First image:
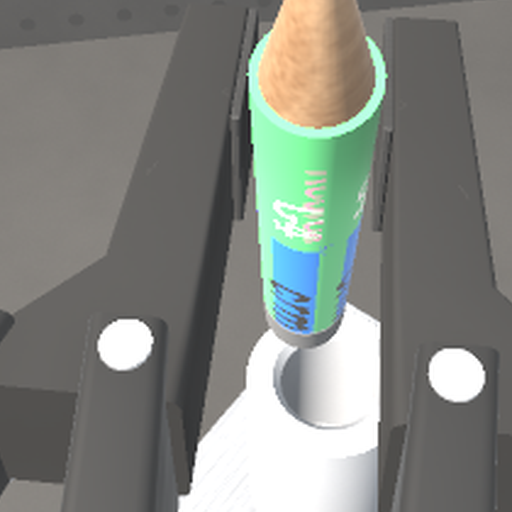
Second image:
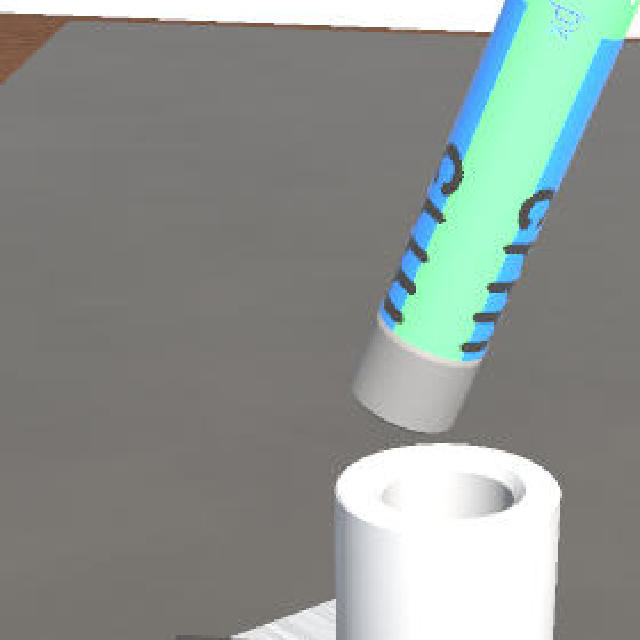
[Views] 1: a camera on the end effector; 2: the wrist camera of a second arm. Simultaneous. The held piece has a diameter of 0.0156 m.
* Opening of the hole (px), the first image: (328, 377)
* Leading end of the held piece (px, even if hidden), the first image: (304, 309)
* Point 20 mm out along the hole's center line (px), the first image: (332, 316)
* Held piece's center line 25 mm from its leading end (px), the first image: (306, 270)
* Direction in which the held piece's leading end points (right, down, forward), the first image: [0.02, 0.53, 0.85]
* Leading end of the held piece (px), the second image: (400, 406)
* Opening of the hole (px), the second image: (448, 486)
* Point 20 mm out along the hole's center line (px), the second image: (451, 355)
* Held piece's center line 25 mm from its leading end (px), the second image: (466, 250)
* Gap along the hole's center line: 13.6 mm
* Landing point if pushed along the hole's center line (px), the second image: (399, 495)
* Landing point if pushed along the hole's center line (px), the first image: (302, 349)
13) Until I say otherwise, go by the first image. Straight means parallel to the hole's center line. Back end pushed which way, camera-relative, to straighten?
Away from the camera.
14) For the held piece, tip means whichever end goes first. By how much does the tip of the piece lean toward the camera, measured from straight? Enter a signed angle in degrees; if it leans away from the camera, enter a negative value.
-21.0°
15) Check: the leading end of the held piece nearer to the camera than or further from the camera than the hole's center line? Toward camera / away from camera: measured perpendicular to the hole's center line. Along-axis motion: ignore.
Further
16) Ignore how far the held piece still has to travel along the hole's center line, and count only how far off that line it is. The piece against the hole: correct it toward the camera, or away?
toward the camera
